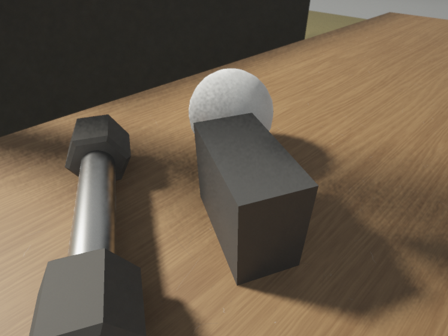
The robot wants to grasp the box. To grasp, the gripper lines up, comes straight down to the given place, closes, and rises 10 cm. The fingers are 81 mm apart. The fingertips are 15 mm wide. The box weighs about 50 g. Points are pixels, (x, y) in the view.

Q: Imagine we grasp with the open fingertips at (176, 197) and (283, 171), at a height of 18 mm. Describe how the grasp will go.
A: It's held firmly, and lifts cleanly.
